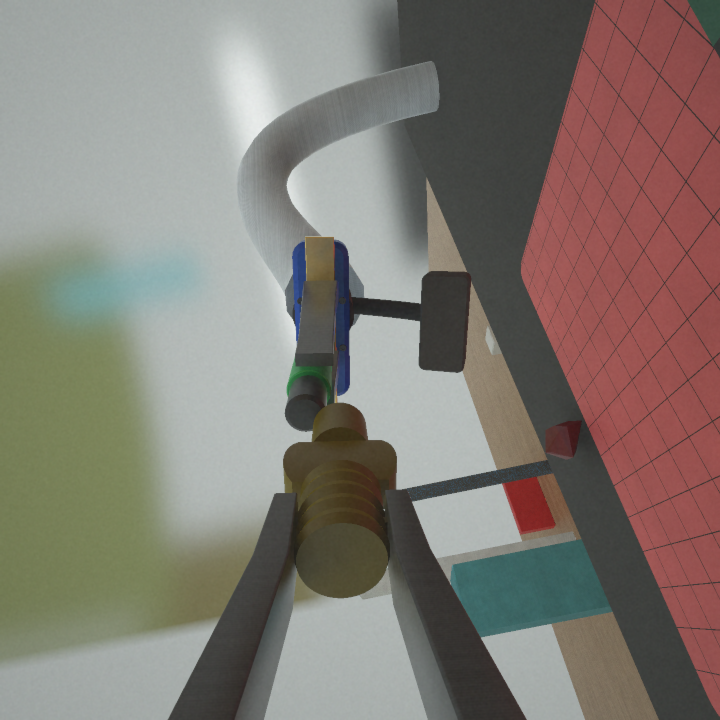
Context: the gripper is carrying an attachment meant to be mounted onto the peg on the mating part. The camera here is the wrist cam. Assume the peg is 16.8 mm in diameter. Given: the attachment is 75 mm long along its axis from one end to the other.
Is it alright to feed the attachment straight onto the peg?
Not yet. Move the attachment 14 mm to the left and 3 mm nearer to the camera. Then guide it straight on.

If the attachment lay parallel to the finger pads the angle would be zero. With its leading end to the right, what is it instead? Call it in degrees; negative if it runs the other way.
0

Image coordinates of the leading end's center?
(339, 426)

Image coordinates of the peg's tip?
(305, 414)

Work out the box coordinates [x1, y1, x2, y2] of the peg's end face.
[288, 399, 322, 429]

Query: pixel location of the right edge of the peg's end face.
(322, 415)

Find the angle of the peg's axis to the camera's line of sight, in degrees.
26°

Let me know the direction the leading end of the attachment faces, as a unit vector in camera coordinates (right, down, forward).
[-0.05, -0.31, 0.95]

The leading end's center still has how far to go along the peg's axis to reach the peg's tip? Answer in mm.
3 mm

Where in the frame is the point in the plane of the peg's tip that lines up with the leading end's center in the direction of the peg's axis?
(339, 423)

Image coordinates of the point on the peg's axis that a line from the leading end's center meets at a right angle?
(304, 417)

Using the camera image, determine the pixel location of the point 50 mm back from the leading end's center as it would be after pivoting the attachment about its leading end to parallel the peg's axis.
(340, 503)
